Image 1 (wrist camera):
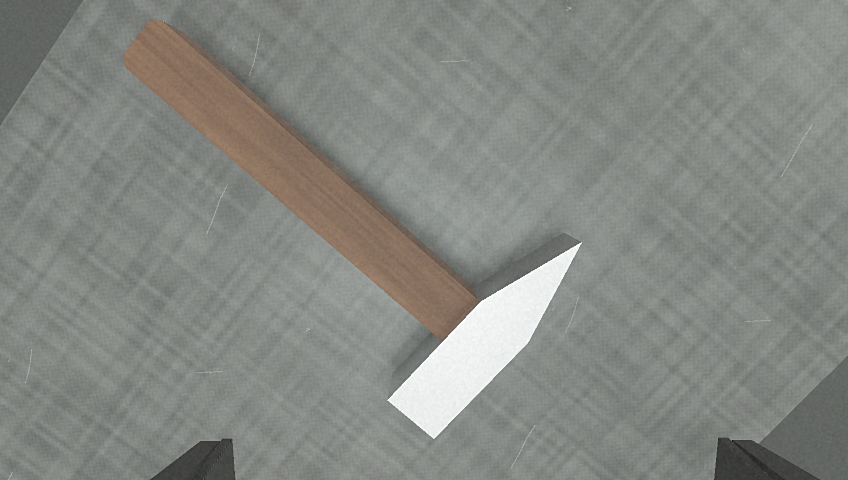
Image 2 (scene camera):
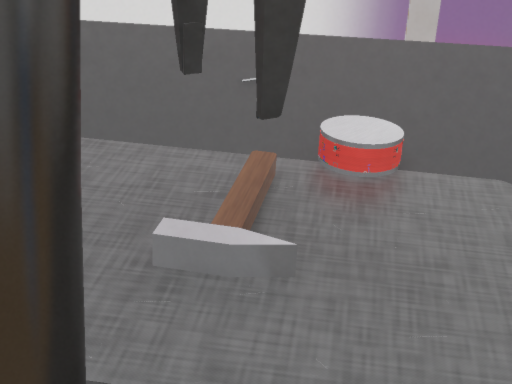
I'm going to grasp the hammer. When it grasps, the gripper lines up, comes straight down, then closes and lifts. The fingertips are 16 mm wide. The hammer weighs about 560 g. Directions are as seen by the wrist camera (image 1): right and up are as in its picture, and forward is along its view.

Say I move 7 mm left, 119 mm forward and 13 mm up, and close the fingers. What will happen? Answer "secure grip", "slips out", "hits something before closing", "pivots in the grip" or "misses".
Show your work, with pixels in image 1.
Open fingertips: (317, 323) and (548, 322)
Their height above the table: 13 mm
Way in: clear.
The fingers overlap it by 15 mm from their tips.
Width at the pads: 58 mm
Once gripped, the pads press on it about 30° from head-on.
Weight: about 560 g
Center of mass: (458, 324), 6 mm horizontally from the middle of where it's gripped
The pads can hold that.
Answer: secure grip
